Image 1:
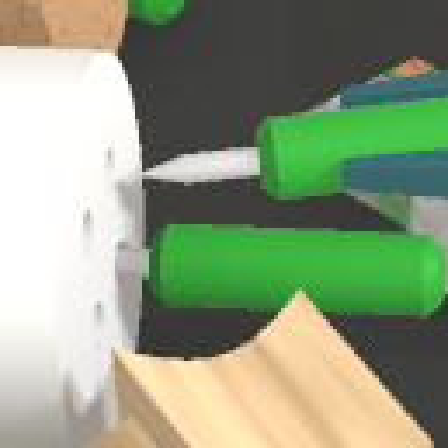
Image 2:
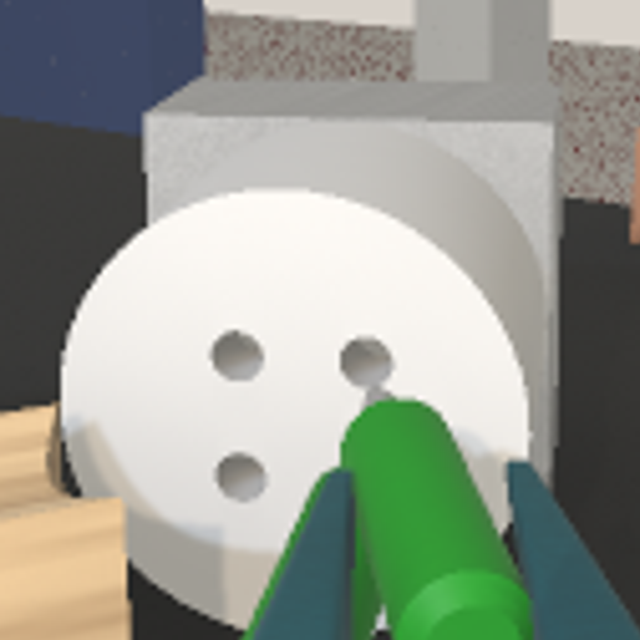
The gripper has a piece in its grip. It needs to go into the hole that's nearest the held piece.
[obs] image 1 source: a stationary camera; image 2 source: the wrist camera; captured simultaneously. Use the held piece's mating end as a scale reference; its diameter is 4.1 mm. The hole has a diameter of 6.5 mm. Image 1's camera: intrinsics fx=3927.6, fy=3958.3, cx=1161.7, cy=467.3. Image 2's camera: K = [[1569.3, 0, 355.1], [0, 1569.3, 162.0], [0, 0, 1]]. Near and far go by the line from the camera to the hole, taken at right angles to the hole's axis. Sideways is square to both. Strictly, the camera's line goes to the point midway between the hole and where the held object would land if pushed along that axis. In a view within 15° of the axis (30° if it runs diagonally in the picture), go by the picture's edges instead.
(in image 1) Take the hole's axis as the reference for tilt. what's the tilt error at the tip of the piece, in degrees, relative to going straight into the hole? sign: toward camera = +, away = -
+14.5°

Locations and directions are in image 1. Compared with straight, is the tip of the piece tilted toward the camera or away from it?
The tip is tilted 14.5° toward the camera.

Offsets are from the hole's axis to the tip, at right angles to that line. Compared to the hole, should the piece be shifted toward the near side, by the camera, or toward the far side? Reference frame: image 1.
Toward the near side, 1.9 mm.

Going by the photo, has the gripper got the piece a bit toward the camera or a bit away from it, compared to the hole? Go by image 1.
A bit away from the camera, 1.9 mm.
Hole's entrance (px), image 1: [109, 171]
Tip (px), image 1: [142, 174]
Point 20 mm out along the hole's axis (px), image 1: [250, 177]
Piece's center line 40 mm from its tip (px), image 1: [421, 141]
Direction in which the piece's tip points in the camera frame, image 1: [-0.95, 0.14, -0.29]
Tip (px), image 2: [372, 386]
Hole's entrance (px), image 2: [366, 363]
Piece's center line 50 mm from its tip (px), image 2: [454, 601]
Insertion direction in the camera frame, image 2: [0.17, -0.23, 0.96]
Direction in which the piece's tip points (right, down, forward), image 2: [-0.13, -0.23, 0.97]
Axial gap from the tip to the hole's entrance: 4.3 mm
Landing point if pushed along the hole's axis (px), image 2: [378, 373]
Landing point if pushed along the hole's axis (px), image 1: [112, 172]

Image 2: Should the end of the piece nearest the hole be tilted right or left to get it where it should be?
right
